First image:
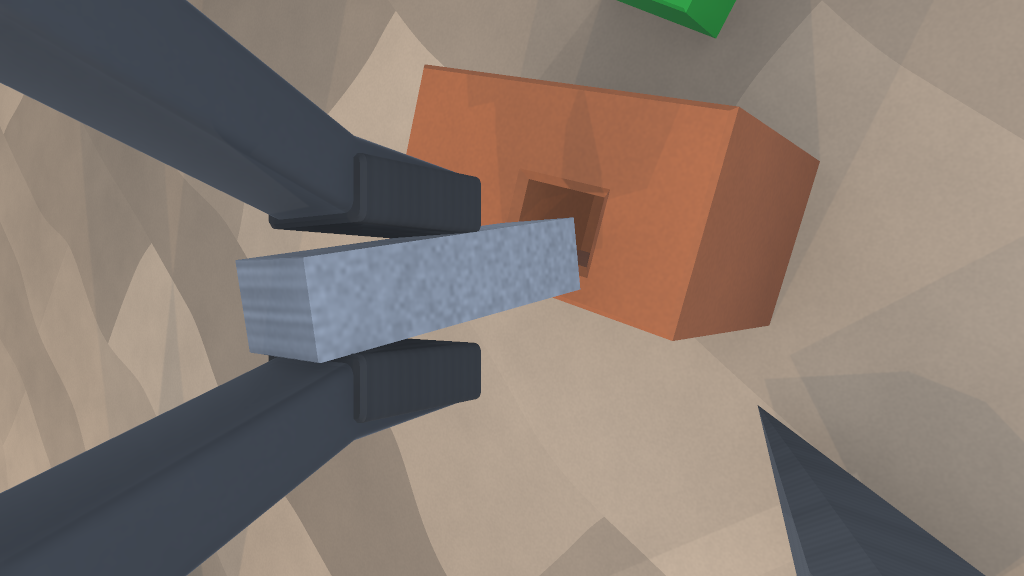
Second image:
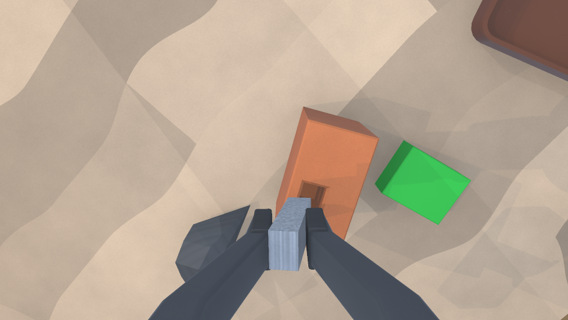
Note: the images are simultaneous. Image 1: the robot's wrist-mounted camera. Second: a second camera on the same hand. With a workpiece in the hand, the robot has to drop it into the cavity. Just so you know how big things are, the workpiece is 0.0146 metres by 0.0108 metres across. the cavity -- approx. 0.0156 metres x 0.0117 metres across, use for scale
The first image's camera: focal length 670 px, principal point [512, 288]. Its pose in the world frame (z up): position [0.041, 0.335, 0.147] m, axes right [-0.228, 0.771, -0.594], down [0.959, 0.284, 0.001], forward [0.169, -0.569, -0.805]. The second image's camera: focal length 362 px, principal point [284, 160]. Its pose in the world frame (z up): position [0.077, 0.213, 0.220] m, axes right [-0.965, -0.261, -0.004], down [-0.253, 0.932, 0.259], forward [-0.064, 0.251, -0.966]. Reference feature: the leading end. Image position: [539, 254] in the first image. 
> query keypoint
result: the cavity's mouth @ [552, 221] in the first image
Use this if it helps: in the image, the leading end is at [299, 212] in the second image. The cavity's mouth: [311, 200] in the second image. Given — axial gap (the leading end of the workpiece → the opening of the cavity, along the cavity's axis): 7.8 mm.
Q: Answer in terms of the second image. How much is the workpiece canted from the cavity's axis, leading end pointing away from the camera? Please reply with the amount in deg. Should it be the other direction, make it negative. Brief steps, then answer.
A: Leading end at [299, 212]
30 mm back along its center line: [289, 235]
If it were straight, that would be at [302, 242]
The difference has a component of 8.0 px toward the camera
At about 2.31 px/mm, that's 8.0 / 2.31 = 3.5 mm
Its tail end leans asin(3.5 / 30) = 7° that way, so its leading end points away from the camera
So: 7
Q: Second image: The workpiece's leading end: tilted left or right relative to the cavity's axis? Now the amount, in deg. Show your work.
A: Leading end at [299, 212]
30 mm back along its center line: [289, 235]
If it were straight, that would be at [302, 242]
The difference has a component of 11.5 px left
At about 2.53 px/mm, that's 11.5 / 2.53 = 4.5 mm
Its tail end leans asin(4.5 / 30) = 9° that way, so its leading end points right
So: Right, 9°
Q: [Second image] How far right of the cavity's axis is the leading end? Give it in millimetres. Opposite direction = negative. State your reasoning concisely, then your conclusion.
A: Leading end at [299, 212], cavity at [311, 200]
Gap along the axis ≈ 7.8 mm
Pushed straight in, it lands at [299, 206]
Its miss has a component of 12.8 px left
Scale that way ≈ 2.02 px/mm
Offset = 12.8 / 2.02 = 6.3 mm
So: -6.3
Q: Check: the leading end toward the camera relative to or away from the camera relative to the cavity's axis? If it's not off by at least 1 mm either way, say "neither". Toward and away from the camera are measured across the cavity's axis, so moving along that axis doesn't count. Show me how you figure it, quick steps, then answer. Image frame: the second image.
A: The second image: leading end at [299, 212], cavity at [311, 200]
The first image: leading end at [539, 254], cavity at [552, 221]
Let g be the gap along the axis, d the offset away from the second image's camera, and s the offset to the right in the second image
s ≈ -6.3 mm
In the second image it looks 4.5 mm out along the axis: 0.37 g + 0.93 d + 0.04 s = 4.5
In the first image it looks 1.1 mm out along the axis: 0.55 g - 0.8 d + 0.25 s = 1.1
Solving: g = 7.8 mm, d = 2.0 mm
So: Away
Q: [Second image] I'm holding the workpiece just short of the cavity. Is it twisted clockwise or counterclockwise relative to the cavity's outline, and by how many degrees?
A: Counterclockwise, 17 degrees.
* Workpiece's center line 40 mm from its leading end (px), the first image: [315, 300]
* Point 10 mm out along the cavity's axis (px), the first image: [517, 216]
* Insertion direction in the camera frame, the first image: [0.59, 0.00, 0.80]
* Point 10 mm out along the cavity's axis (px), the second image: [312, 208]
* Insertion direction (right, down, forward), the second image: [0.00, -0.26, 0.97]
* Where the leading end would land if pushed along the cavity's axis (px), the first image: [566, 256]
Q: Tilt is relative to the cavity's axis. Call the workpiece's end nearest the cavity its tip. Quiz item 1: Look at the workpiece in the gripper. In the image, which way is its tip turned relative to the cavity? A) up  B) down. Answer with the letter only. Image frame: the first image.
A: A
